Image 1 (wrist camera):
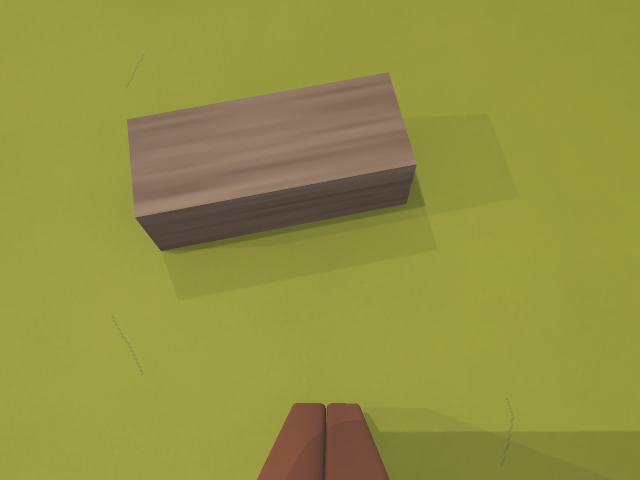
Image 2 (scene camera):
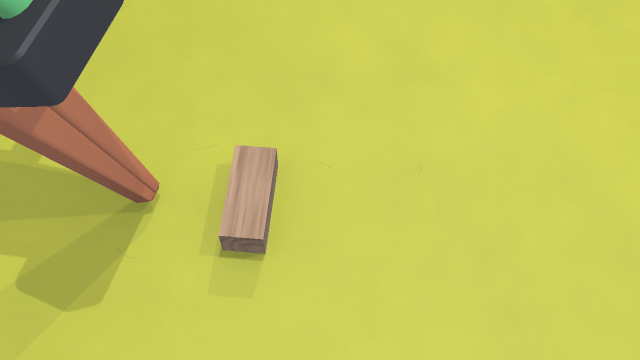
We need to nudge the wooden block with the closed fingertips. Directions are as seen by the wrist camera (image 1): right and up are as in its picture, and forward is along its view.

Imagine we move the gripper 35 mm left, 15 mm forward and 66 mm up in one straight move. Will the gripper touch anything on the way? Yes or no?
Yes

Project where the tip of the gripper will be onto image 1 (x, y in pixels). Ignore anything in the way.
[149, 71]

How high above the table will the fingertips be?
17 mm

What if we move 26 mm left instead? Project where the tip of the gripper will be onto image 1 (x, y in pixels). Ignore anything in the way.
[174, 428]
